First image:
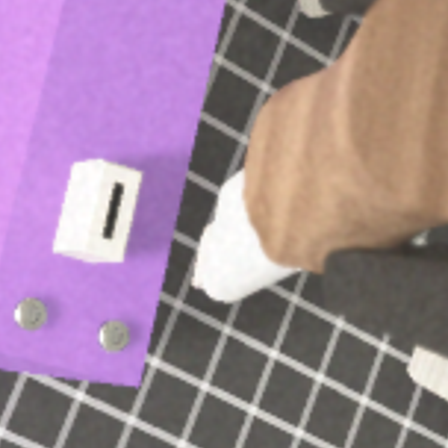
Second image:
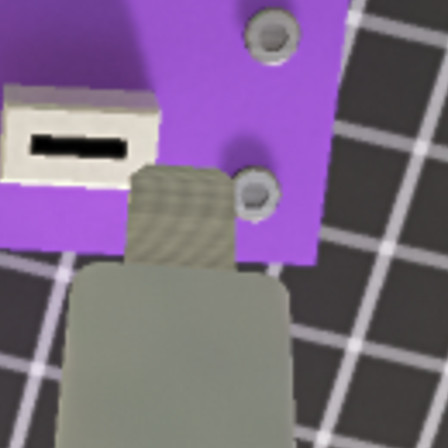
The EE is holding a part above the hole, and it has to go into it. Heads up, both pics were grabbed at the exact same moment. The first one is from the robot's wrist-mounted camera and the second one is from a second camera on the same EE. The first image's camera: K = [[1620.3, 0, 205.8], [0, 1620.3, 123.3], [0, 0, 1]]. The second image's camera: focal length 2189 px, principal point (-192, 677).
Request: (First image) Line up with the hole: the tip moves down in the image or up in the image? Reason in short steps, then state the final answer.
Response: Tip at (200, 260), hole at (113, 210)
Gap along the axis ≈ 20.5 mm
Pushed straight in, it lands at (119, 262)
Its miss has a component of 51.9 px down in the image
Scale that way ≈ 8.11 px/mm
Offset = 51.9 / 8.11 = 6.4 mm
Answer: up

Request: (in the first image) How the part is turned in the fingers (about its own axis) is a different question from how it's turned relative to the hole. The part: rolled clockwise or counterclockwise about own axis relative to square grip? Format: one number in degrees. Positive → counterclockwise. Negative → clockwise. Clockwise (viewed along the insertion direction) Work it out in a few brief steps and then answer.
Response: Across its tip, its midline runs from (196, 280) to (204, 240)
Square in the fingers, that would run from (201, 281) to (199, 240)
So it's rolled about 15° clockwise
Answer: -15

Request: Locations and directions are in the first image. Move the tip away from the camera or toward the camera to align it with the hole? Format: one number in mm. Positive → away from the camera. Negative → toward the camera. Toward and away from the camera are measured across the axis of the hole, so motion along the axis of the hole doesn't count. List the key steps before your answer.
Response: Tip at (200, 260), hole at (113, 210)
Gap along the axis ≈ 20.5 mm
Pushed straight in, it lands at (119, 262)
Its miss has a component of 3.4 px away from the camera
Scale that way ≈ 7.27 px/mm
Offset = 3.4 / 7.27 = 0.5 mm
Answer: -0.5

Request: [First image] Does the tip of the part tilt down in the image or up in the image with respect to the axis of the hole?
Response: down

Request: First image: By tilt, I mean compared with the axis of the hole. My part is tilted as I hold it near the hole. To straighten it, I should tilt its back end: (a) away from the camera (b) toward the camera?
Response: a
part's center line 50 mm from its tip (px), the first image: (328, 179)
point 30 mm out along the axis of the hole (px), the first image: (236, 200)
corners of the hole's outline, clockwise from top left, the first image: (114, 181), (125, 184), (112, 240), (101, 237)
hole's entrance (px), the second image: (78, 147)
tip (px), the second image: (182, 170)
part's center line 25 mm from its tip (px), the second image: (176, 385)
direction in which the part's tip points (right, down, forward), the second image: [0.14, -0.66, 0.74]
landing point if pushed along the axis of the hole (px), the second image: (162, 118)
